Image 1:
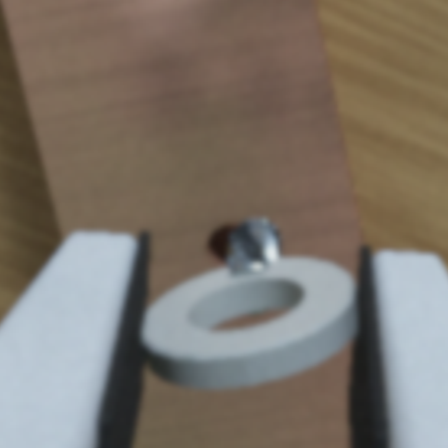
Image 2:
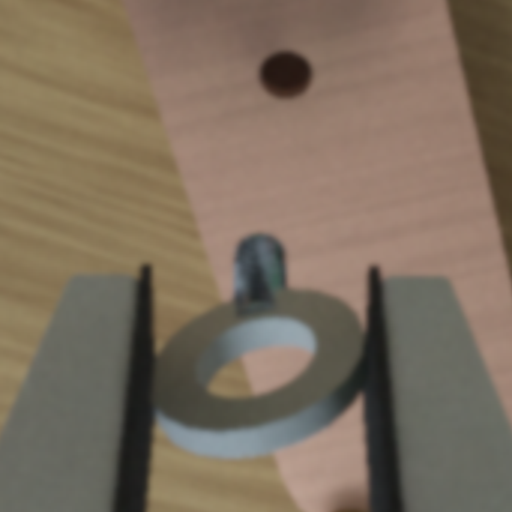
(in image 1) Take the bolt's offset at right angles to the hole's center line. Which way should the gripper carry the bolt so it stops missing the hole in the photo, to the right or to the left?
It should carry it to the left.
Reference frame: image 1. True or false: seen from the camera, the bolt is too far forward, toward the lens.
True
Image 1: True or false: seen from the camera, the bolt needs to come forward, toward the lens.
False
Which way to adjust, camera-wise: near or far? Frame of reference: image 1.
Far.
